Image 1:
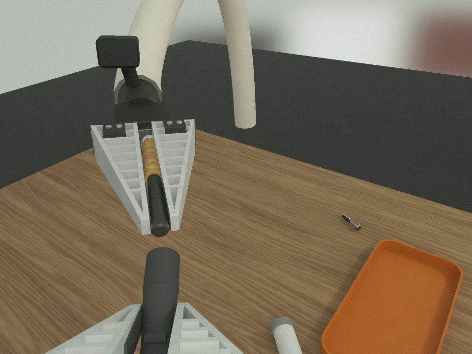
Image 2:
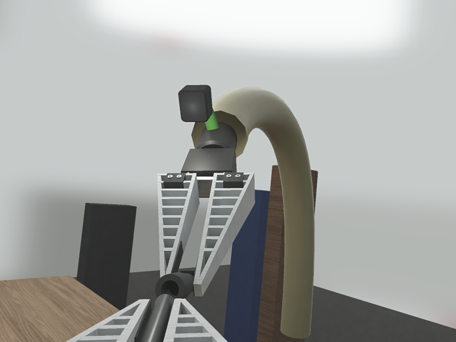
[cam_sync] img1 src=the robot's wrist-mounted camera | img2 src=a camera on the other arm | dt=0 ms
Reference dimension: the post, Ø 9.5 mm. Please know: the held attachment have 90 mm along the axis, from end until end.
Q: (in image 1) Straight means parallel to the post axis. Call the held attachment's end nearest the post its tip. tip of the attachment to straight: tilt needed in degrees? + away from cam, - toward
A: +11°
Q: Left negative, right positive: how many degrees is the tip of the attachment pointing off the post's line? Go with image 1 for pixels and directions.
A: 9°
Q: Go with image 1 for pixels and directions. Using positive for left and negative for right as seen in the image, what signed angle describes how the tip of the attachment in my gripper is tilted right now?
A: -9°
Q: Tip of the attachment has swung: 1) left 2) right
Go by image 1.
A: 2
